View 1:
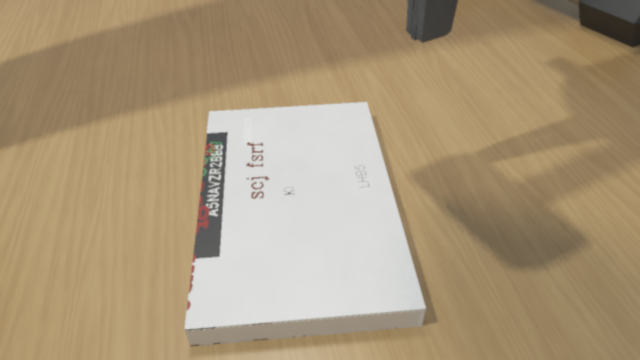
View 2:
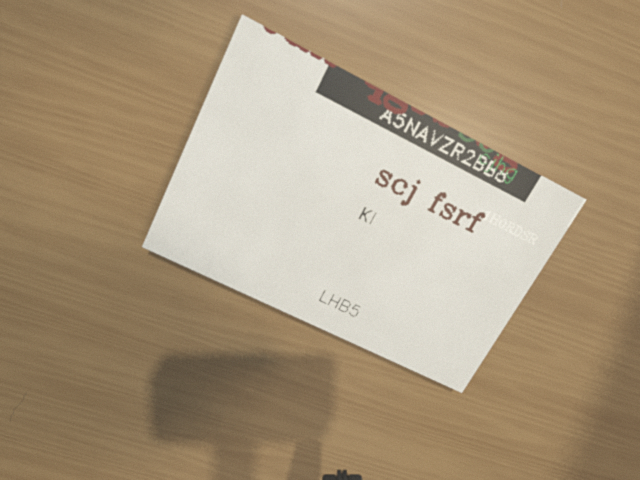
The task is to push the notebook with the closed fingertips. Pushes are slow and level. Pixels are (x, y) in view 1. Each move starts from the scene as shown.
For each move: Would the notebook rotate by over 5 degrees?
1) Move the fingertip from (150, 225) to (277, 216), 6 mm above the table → Yes.
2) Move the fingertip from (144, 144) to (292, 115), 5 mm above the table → Yes.
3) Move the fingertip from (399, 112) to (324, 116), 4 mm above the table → Yes.
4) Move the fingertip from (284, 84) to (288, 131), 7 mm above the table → No.
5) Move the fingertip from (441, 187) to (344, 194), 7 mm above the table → No.
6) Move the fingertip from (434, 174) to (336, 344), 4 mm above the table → Yes.
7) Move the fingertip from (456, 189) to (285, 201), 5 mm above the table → No.
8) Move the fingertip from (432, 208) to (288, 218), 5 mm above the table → Yes.
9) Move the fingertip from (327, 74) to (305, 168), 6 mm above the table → No.
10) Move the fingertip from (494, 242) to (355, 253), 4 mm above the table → Yes.
